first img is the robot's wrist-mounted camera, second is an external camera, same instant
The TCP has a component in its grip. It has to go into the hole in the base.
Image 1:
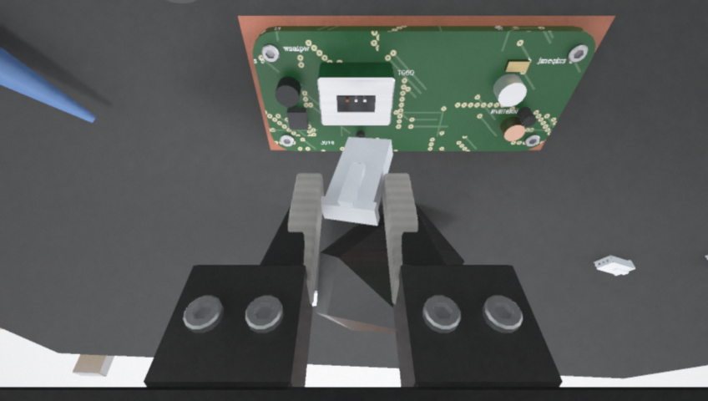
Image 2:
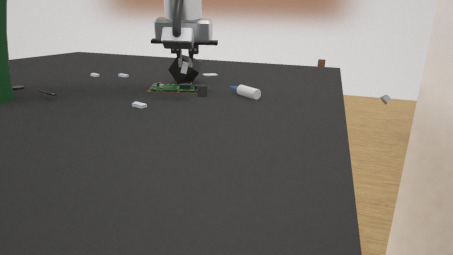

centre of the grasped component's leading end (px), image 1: x=371, y=145
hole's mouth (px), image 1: x=356, y=103
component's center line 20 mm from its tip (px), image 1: x=348, y=212
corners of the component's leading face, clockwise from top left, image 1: x=348, y=136, x=391, y=138, x=393, y=153, x=352, y=150
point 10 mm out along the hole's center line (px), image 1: x=356, y=124
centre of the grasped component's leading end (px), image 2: x=183, y=73
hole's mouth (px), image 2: x=185, y=83
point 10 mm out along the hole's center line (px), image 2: x=185, y=78
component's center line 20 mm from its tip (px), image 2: x=186, y=62
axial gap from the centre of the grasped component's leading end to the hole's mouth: 0.019 m
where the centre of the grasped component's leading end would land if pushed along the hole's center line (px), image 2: x=183, y=83
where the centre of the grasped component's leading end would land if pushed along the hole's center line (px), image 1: x=368, y=101

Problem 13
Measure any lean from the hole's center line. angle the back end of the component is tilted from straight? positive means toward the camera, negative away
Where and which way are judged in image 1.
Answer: -6.0°

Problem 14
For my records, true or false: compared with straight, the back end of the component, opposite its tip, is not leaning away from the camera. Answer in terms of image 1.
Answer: False

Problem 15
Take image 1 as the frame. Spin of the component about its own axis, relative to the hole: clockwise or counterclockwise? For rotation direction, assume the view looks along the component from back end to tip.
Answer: counterclockwise

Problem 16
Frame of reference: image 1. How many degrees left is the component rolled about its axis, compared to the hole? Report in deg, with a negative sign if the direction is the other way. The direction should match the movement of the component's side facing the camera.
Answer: +9.4

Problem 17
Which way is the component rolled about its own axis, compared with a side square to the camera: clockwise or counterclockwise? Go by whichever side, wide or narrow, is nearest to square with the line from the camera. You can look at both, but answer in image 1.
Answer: counterclockwise

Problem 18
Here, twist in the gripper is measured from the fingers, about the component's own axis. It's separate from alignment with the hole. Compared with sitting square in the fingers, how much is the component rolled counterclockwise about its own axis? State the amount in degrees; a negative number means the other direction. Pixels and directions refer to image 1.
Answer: +10.3

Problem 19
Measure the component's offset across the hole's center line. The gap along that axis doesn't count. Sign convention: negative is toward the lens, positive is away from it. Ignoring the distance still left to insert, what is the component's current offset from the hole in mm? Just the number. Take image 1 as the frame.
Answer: -1

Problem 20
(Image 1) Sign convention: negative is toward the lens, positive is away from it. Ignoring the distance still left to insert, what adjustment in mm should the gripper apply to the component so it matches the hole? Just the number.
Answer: 1

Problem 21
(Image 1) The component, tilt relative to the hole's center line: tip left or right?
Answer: right

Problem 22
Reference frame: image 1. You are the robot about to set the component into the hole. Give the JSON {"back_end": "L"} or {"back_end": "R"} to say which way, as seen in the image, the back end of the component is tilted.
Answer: {"back_end": "L"}
